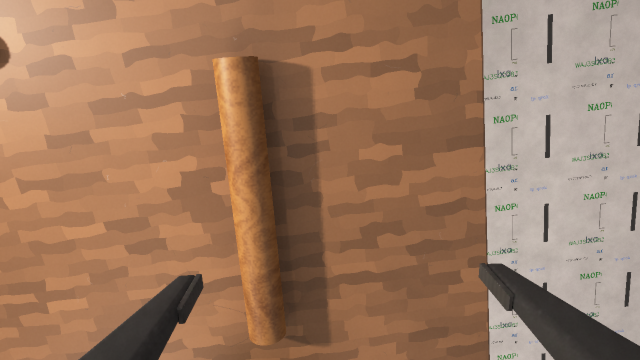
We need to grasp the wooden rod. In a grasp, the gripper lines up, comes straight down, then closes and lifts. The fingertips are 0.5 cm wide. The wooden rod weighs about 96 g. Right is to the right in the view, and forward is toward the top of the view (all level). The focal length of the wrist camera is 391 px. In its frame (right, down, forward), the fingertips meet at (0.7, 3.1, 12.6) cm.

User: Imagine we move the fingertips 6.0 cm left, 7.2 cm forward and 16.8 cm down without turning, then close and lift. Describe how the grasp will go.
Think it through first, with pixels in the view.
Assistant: Open fingertips: (172, 62) and (302, 58)
Their height above the table: 1.6 cm
Way in: clear.
The fingers overlap it by 1.5 cm from their tips.
Width at the pads: 2.9 cm
Once gripped, the pads press on it about 5° from head-on.
Weight: about 96 g
Center of mass: (253, 208), 10.9 cm horizontally from the middle of where it's gripped
The pads can hold that.
Answer: It's held firmly, and lifts cleanly.

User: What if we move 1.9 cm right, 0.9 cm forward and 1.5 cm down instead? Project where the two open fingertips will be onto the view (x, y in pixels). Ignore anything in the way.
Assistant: (266, 236) and (517, 227)

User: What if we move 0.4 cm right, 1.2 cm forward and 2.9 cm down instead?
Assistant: (230, 214) and (459, 205)

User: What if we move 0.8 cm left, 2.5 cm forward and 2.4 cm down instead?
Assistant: (194, 184) and (437, 176)

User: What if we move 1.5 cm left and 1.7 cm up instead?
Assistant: (132, 312) and (451, 299)

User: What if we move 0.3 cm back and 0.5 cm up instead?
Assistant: (199, 297) and (483, 286)

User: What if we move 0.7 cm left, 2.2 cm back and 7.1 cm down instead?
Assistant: (230, 248) and (403, 241)

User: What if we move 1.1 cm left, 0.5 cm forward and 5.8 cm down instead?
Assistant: (211, 208) and (404, 201)
